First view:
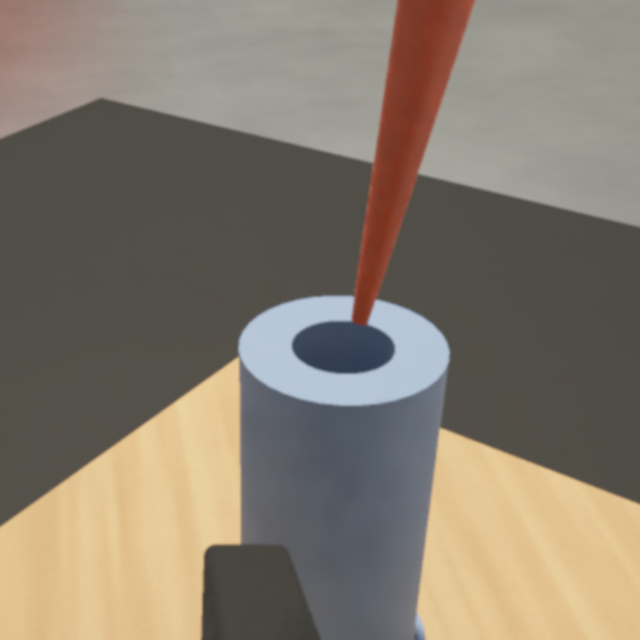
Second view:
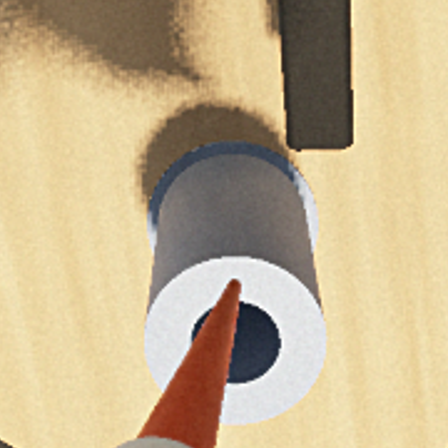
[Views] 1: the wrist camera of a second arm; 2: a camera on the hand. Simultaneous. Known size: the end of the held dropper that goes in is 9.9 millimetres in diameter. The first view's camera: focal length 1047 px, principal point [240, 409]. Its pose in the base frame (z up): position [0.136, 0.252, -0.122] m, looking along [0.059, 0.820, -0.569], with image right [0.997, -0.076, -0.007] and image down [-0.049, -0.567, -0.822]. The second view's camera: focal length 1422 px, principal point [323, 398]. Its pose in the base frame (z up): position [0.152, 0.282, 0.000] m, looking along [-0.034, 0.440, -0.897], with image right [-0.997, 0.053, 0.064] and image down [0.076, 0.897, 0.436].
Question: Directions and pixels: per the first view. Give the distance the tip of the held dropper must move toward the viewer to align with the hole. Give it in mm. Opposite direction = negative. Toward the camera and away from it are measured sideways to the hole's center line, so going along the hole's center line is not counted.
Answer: -13.6
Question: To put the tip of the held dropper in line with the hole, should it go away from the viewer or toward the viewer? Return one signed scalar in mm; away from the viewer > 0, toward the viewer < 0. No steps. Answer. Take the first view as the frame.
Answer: +13.6
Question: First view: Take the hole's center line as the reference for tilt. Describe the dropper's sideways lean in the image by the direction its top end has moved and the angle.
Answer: Right, 9°
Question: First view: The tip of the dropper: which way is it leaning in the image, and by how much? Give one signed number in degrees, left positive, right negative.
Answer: 9°
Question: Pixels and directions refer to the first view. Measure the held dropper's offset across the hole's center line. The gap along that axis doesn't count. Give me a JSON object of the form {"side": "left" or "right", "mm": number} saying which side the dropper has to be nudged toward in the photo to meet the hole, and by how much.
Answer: {"side": "left", "mm": 1.7}
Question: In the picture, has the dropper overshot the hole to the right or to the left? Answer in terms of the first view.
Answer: It has overshot to the right.
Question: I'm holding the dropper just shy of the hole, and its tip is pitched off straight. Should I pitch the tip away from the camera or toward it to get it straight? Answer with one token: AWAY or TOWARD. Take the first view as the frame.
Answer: AWAY
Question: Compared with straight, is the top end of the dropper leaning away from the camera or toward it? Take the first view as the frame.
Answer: Away
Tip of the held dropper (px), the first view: [359, 320]
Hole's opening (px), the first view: [343, 346]
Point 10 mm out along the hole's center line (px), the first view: [347, 276]
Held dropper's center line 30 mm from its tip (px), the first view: [424, 47]
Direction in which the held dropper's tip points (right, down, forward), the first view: [-0.15, 0.84, 0.52]
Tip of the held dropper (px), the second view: [234, 285]
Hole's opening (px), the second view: [235, 343]
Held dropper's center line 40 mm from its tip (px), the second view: [181, 433]
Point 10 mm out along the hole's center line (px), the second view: [236, 371]
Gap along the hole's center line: 11.6 mm
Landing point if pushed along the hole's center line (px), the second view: [234, 255]
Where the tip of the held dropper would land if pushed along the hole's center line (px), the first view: [353, 406]
